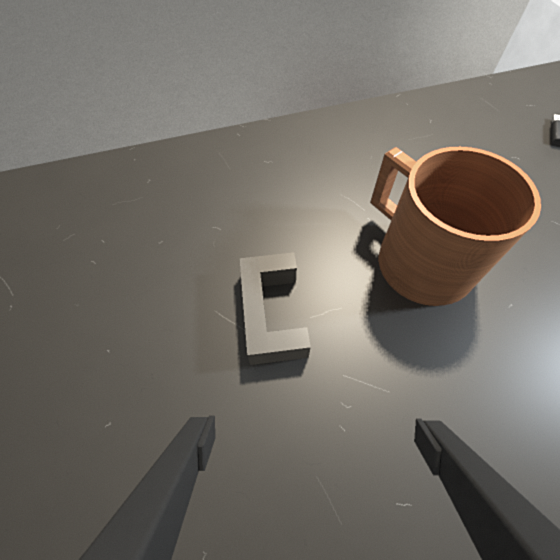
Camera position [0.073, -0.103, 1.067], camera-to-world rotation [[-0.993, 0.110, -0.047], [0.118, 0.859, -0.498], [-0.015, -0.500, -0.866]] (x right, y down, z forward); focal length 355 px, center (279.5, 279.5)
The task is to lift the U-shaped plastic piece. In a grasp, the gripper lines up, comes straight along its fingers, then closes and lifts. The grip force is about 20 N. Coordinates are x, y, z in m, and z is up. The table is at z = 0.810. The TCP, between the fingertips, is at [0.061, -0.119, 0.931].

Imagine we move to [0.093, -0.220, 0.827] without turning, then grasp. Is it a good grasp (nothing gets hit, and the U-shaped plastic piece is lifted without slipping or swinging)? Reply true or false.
true

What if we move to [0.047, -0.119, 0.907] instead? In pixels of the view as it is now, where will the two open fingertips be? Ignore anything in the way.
[257, 430] and [428, 432]

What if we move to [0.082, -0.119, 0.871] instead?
[192, 448] and [334, 451]

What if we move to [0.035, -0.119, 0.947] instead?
[287, 408] and [509, 412]

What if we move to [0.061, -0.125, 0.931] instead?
[215, 409] and [409, 412]

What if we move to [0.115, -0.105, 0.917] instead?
[74, 489] and [268, 493]

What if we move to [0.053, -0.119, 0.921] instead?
[239, 427] and [424, 430]

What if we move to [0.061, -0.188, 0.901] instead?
[221, 294] and [356, 295]
